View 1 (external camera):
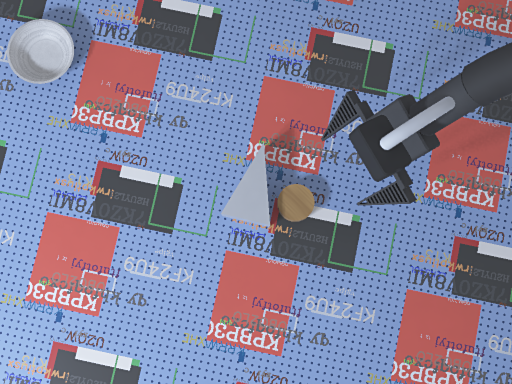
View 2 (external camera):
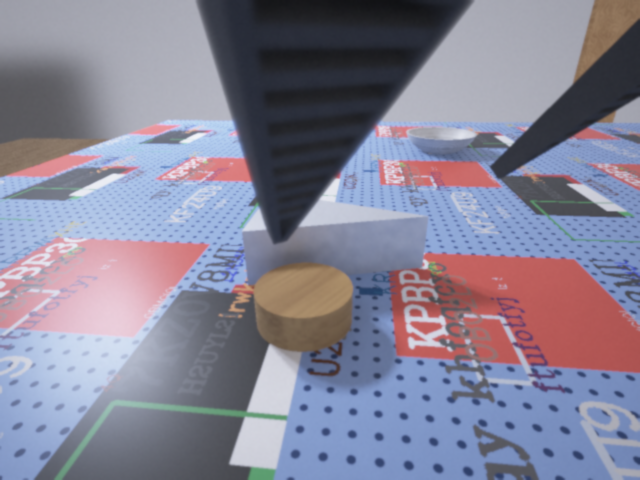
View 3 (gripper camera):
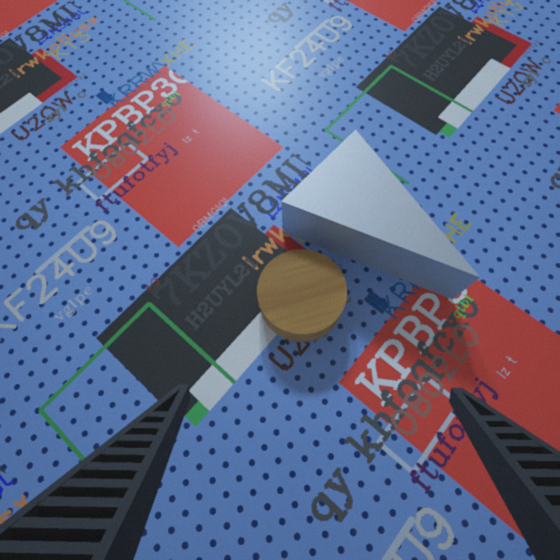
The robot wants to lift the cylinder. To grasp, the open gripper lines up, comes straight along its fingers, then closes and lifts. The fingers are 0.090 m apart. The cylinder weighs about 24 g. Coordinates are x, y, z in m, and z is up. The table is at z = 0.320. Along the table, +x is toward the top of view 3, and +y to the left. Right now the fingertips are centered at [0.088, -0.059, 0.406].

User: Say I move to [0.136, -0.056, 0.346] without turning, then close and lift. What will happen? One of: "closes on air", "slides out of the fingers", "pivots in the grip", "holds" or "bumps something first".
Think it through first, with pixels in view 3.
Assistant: Open fingertips: [218, 310] and [387, 311]
Their height above the table: 0.026 m
Way in: clear.
Between the pads: nothing. They close 0.006 m short of it.
Answer: closes on air
